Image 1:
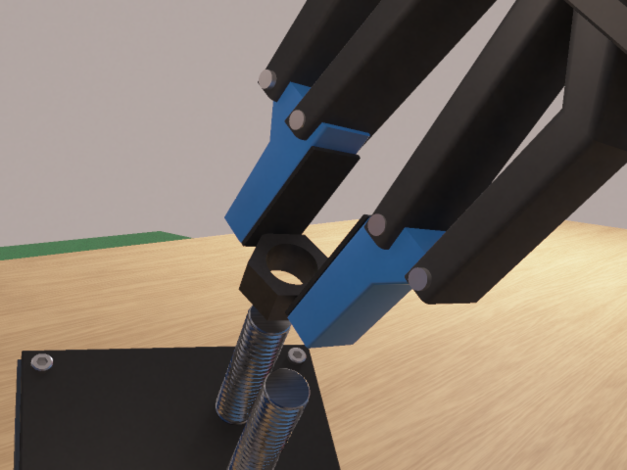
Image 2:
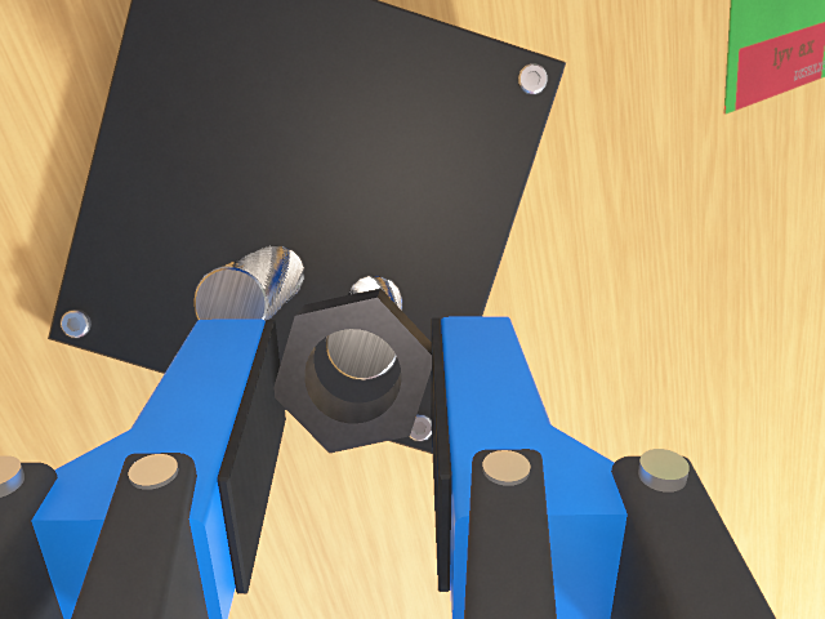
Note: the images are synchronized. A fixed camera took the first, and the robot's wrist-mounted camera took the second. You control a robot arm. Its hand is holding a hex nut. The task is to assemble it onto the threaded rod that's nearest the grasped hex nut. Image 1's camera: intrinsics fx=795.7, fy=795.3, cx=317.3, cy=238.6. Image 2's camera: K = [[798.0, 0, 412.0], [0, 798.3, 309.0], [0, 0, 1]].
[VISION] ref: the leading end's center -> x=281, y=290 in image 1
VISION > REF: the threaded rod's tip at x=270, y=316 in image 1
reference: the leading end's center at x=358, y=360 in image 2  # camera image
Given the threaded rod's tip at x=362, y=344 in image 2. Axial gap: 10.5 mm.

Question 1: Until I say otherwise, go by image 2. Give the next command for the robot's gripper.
It's lined up and straight, so push it straight on.
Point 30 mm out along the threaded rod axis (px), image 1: x=301, y=237
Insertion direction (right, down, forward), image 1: [-0.28, 0.67, 0.68]
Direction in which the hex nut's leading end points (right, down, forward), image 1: [-0.28, 0.67, 0.69]
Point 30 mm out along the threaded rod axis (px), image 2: x=347, y=393
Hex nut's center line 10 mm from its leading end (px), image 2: x=353, y=376
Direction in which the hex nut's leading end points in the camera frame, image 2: [0.00, -0.15, 0.99]
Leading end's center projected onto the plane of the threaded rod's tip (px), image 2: x=362, y=345
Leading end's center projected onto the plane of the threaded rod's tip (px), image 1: x=271, y=315
